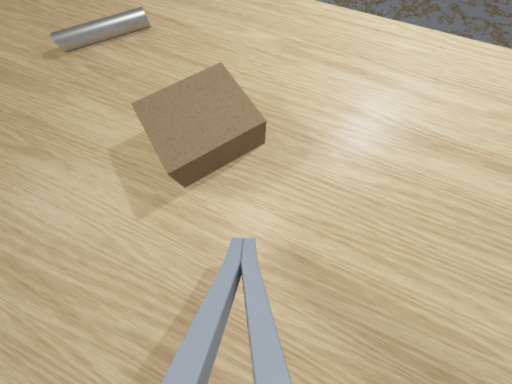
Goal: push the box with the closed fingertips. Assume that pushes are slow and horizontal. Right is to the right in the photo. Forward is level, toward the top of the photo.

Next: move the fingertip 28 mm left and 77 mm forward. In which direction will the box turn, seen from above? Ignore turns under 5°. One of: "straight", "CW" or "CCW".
straight

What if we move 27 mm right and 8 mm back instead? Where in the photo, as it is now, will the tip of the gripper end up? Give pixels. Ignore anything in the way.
(283, 257)
